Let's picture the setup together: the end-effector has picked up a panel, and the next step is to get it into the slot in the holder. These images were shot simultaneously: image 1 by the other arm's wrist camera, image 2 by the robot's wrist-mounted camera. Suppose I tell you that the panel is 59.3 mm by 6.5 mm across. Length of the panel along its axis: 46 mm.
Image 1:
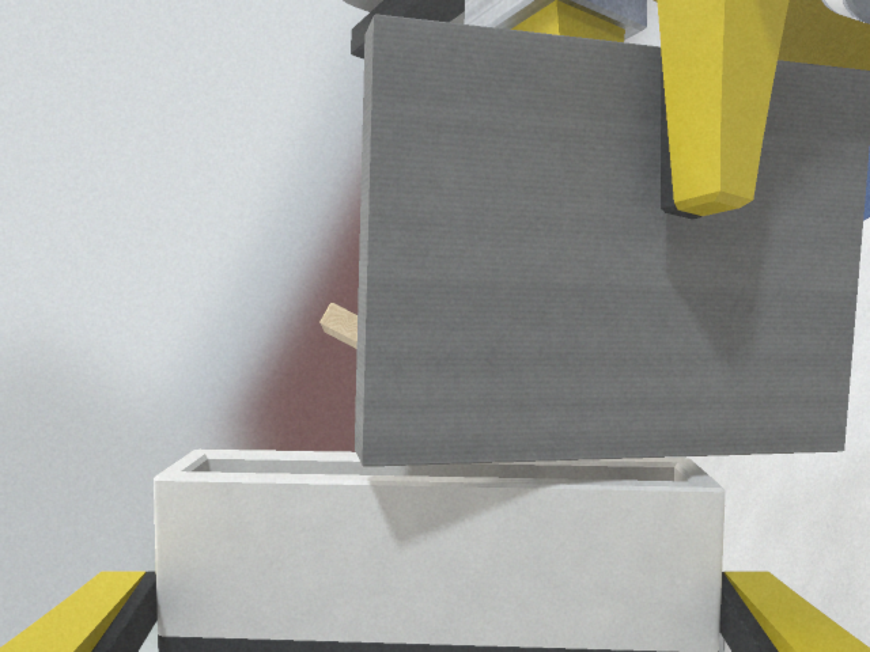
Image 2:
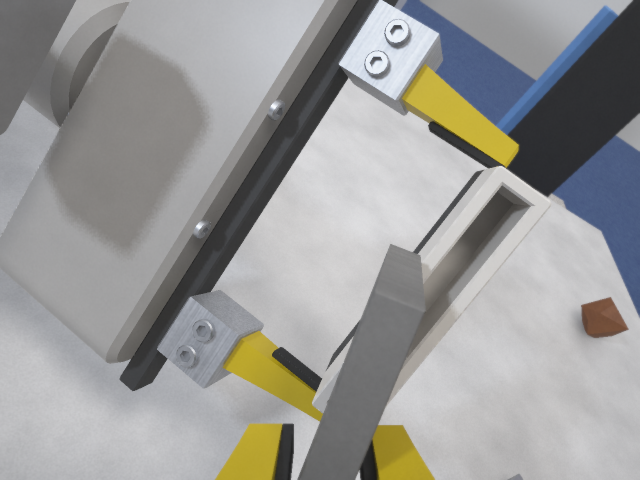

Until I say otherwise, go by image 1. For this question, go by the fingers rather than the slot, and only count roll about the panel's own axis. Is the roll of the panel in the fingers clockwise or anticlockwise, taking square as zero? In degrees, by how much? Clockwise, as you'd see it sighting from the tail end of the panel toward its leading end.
20 degrees clockwise
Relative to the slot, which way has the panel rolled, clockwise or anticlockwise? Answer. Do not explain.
anticlockwise
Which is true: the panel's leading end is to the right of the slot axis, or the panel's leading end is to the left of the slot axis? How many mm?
20.7 mm right
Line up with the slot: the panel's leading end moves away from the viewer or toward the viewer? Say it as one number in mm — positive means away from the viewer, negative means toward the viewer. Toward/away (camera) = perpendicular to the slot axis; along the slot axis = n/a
1.7
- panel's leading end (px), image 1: (610, 451)
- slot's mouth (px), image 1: (436, 466)
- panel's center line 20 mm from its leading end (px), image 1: (619, 281)
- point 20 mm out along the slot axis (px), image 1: (437, 305)
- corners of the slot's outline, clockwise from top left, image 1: (186, 470), (207, 454), (674, 463), (692, 480)
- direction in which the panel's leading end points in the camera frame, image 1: [-0.03, 1.00, 0.08]
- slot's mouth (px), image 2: (425, 309)
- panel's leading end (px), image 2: (354, 376)
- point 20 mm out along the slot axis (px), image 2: (429, 334)
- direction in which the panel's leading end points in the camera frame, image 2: [0.17, -0.12, 0.98]
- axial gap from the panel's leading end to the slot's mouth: 3.1 mm
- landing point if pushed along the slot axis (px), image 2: (355, 371)
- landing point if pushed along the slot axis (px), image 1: (609, 477)
